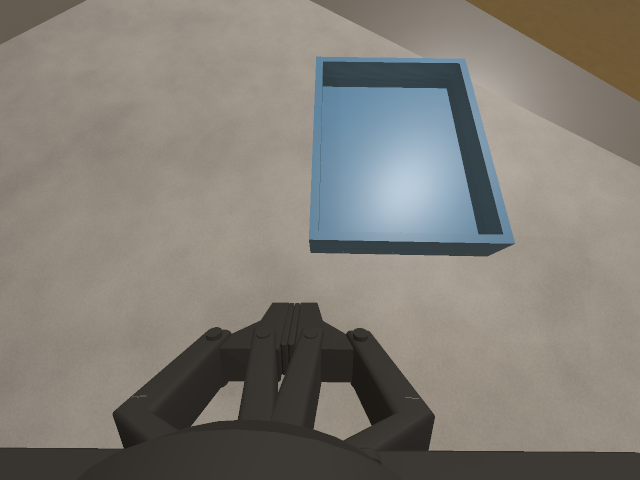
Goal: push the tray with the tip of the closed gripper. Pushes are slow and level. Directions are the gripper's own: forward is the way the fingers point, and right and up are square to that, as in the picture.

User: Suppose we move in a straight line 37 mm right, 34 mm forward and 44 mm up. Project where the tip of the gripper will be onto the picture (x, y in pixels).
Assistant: (378, 194)

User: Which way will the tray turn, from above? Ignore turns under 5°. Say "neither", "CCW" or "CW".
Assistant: neither
